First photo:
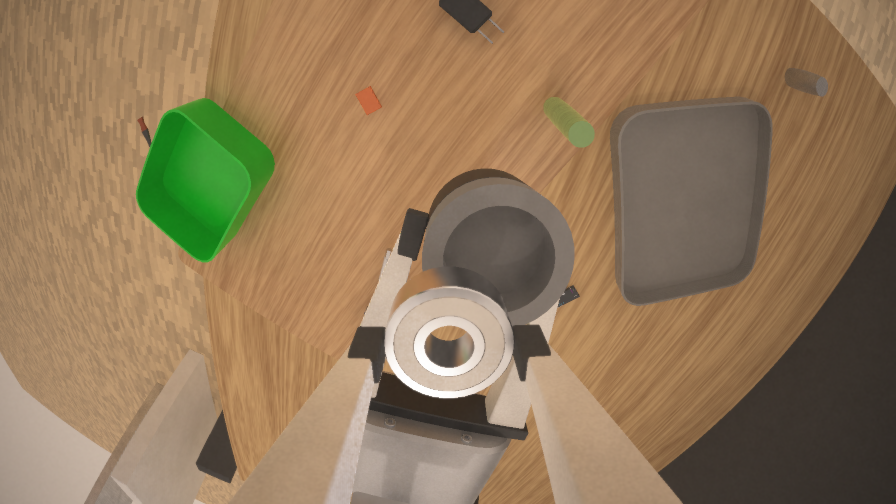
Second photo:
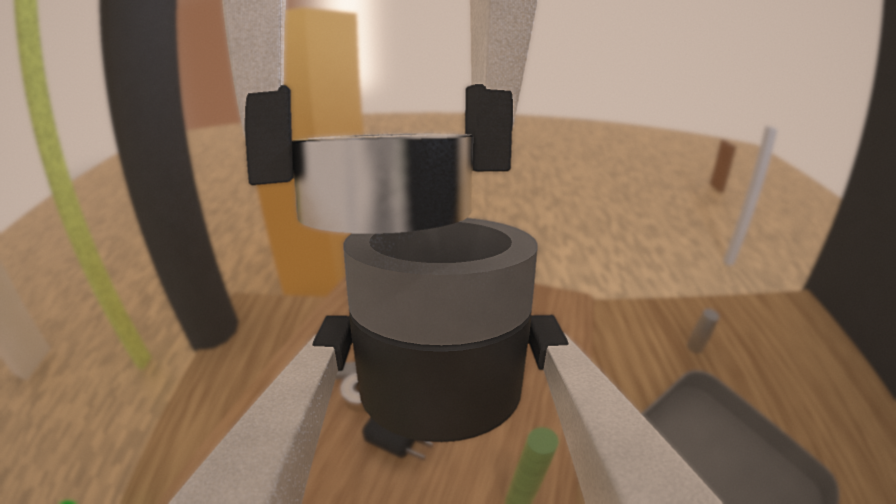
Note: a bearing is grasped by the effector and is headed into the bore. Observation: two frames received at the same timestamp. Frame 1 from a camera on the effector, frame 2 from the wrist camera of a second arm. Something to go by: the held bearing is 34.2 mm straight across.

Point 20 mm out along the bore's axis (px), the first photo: (510, 287)
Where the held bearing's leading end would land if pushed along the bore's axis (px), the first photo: (448, 304)
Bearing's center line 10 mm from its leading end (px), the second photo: (382, 159)
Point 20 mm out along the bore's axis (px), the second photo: (440, 157)
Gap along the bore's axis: 0.0113 m
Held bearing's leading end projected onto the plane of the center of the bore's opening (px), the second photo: (386, 264)
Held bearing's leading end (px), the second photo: (384, 210)
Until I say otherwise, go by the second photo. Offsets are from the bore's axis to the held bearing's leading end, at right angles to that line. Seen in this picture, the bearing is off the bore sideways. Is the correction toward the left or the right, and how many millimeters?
Toward the right, 12.2 mm
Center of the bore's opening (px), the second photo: (440, 238)
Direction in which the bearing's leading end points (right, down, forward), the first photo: [-0.01, -0.30, 0.95]
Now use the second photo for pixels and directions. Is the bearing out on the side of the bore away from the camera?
No
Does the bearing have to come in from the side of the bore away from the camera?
No
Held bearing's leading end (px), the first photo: (448, 321)
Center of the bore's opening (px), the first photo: (500, 262)
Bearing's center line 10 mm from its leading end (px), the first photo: (449, 338)
